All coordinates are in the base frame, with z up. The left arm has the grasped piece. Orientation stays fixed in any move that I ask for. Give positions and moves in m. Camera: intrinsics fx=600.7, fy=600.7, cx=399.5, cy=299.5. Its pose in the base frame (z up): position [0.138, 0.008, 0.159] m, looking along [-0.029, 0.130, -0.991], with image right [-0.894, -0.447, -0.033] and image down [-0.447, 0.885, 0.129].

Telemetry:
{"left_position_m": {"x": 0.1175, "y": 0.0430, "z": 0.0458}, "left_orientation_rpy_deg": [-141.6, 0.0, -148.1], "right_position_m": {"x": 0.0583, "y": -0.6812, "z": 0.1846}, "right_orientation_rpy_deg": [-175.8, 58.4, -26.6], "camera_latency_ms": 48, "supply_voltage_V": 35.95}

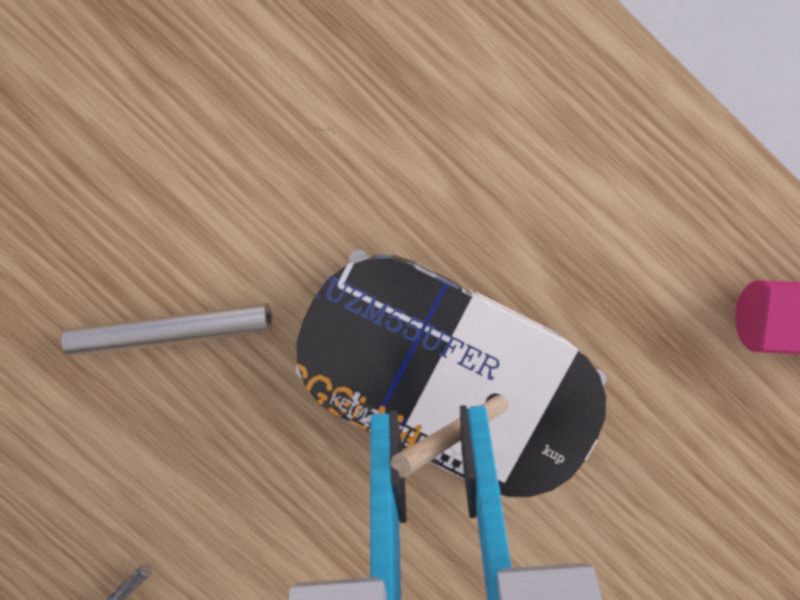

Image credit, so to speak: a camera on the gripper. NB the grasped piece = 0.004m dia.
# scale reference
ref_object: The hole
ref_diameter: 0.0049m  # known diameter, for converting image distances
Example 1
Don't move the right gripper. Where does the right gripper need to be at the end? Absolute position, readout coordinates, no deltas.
{"x": 0.0583, "y": -0.6812, "z": 0.1846}
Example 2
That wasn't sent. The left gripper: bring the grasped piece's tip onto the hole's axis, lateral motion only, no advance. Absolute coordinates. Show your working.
Now at {"x": 0.1175, "y": 0.0430, "z": 0.0458}
Move by {"x": -0.0011, "y": 0.0023, "z": 0.0000}
x: 0.1175 - 0.0011 = 0.1164
y: 0.0430 + 0.0023 = 0.0453
z: 0.0458 + 0.0000 = 0.0458
Final answer: {"x": 0.1164, "y": 0.0453, "z": 0.0458}
